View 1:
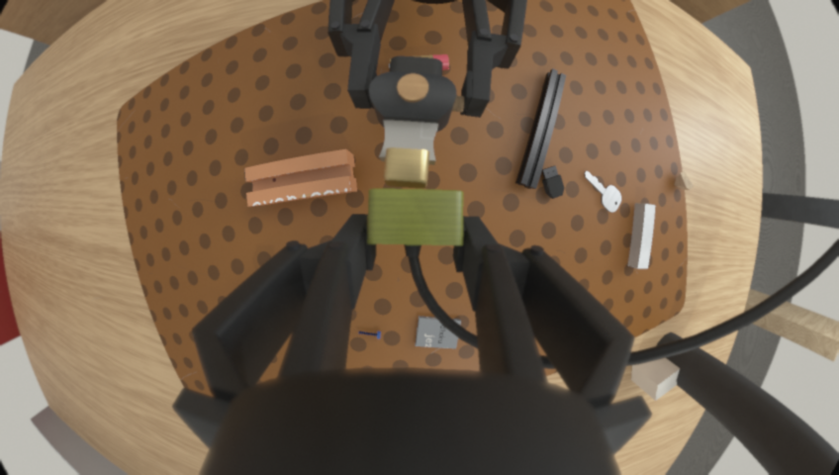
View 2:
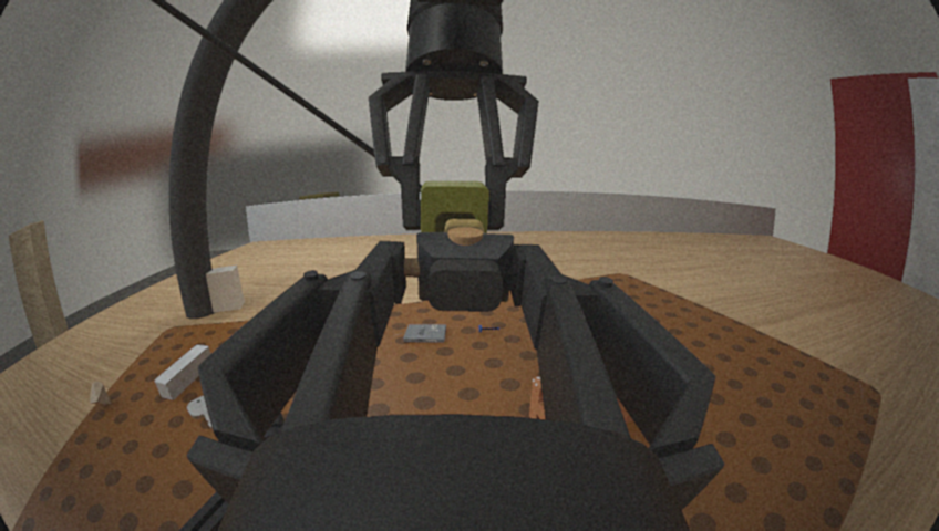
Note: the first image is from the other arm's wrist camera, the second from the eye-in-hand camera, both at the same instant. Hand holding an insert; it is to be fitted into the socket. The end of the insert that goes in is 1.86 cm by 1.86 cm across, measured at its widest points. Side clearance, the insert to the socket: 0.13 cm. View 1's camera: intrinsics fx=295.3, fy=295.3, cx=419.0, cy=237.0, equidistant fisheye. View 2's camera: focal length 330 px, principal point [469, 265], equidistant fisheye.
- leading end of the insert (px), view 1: [405, 184]
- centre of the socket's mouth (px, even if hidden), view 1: [413, 197]
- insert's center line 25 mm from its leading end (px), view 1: [410, 130]
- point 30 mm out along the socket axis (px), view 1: [415, 131]
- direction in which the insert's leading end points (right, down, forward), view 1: [-0.08, 1.00, 0.01]
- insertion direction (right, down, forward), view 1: [-0.02, 1.00, 0.01]
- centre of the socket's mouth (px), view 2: [455, 233]
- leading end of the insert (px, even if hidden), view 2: [463, 236]
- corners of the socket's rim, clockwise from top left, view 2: [435, 213], [477, 213], [475, 252], [435, 252]
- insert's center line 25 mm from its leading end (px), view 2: [464, 254]
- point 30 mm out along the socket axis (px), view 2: [458, 253]
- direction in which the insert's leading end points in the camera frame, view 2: [-0.02, -0.38, 0.92]
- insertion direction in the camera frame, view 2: [-0.08, -0.38, 0.92]
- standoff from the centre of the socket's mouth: 5.6 mm
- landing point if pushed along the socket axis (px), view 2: [463, 233]
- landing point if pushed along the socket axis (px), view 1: [405, 197]
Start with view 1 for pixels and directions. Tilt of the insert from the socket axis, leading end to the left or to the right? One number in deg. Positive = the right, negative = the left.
-3.3
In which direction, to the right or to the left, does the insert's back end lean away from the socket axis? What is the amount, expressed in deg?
3.3 deg right
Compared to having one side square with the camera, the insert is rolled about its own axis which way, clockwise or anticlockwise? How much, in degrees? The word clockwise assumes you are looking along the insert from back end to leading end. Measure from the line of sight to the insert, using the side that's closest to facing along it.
2.8 deg clockwise
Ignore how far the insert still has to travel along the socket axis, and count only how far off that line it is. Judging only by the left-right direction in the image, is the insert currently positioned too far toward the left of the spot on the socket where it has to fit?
Yes
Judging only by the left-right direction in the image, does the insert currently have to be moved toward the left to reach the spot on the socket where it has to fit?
No
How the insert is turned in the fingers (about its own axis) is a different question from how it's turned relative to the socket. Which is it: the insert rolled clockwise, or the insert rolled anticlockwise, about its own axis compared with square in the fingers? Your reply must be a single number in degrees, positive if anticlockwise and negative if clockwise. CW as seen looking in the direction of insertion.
0.1
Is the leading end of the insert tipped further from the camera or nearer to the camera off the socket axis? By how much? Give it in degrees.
0.0 deg
